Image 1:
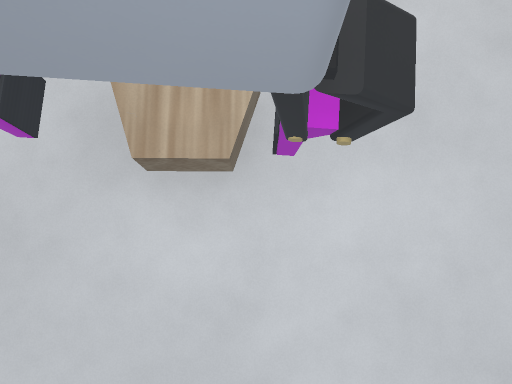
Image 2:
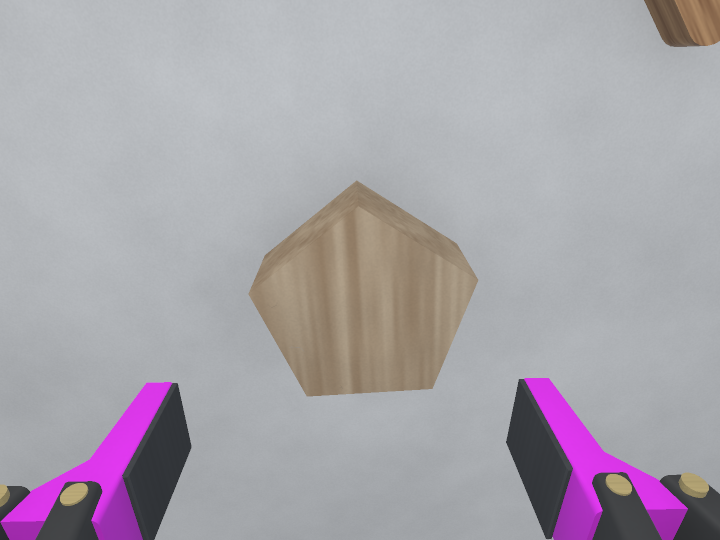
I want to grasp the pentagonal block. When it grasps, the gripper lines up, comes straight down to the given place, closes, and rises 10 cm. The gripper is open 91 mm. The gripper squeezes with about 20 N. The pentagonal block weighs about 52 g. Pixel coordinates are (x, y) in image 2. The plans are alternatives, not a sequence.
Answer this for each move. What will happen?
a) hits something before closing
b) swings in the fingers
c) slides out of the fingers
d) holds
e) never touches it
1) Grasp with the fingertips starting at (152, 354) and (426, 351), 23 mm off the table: a
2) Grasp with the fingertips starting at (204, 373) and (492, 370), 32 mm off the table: e
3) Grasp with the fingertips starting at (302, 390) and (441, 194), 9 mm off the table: d
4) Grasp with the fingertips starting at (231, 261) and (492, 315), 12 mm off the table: d
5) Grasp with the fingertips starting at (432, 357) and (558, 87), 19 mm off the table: a
